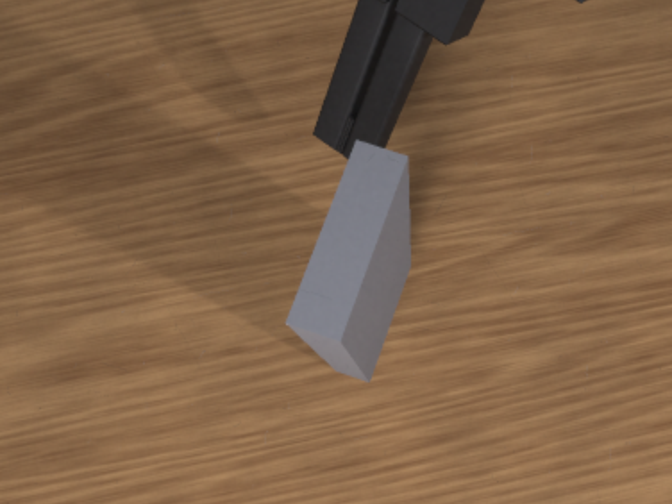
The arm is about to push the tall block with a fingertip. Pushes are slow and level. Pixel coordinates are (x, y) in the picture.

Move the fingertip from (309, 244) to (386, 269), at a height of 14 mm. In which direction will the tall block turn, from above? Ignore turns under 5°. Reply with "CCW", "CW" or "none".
CW
